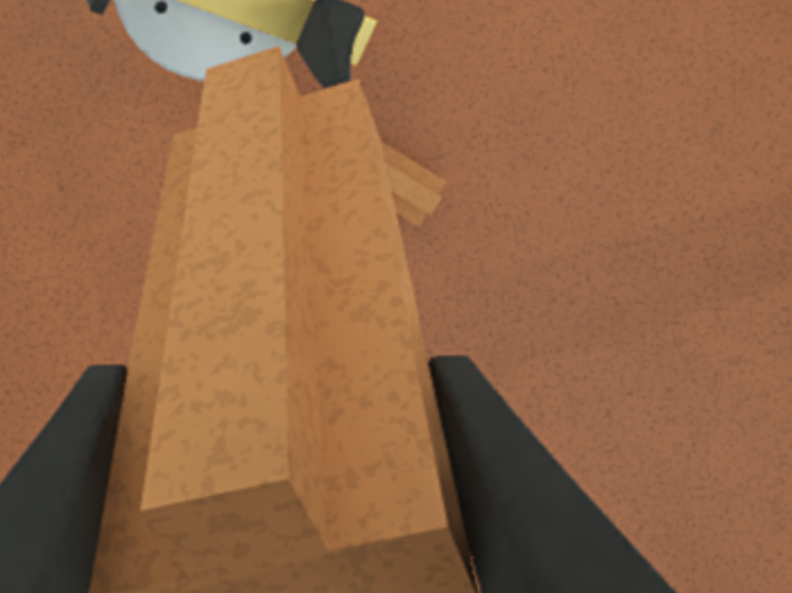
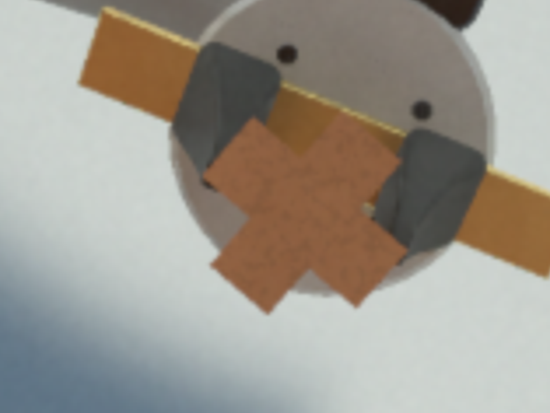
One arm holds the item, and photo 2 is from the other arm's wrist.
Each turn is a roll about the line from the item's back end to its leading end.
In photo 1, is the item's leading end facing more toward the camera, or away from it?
away
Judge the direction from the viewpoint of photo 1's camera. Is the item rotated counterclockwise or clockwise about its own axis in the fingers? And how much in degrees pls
counterclockwise, 18 deg
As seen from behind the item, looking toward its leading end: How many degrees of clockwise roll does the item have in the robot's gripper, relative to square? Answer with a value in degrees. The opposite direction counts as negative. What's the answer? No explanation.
-18
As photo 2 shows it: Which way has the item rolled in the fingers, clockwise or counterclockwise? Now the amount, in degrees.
clockwise, 18 deg
